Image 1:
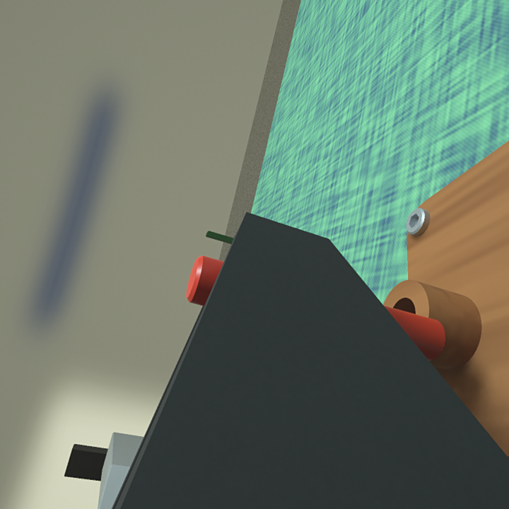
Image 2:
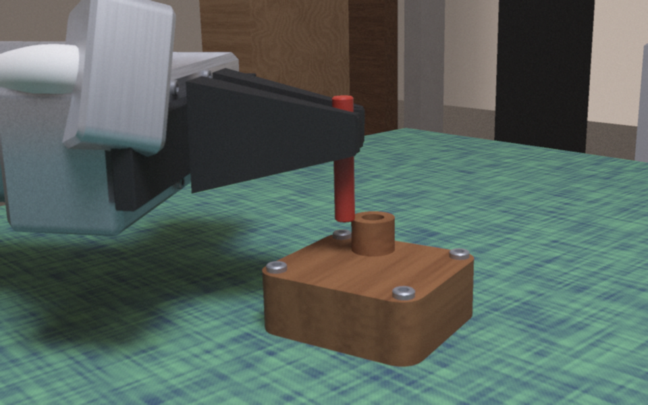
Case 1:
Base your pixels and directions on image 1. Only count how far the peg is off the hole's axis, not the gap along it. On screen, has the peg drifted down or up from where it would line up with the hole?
Down
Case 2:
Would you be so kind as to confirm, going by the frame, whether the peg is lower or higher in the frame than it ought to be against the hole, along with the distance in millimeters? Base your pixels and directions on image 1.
Lower, 2.5 mm
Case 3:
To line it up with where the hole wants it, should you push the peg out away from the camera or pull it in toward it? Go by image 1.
Push out
